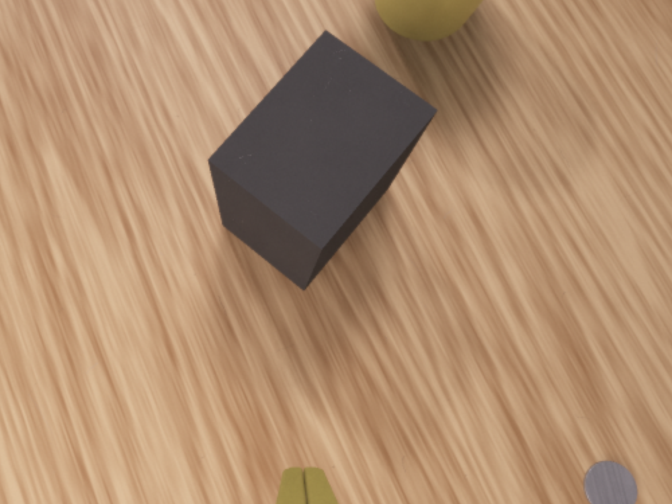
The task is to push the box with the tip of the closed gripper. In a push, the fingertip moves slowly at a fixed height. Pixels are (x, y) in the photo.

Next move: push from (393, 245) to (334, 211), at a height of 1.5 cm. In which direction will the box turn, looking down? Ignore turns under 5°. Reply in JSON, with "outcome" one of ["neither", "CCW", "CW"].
{"outcome": "neither"}
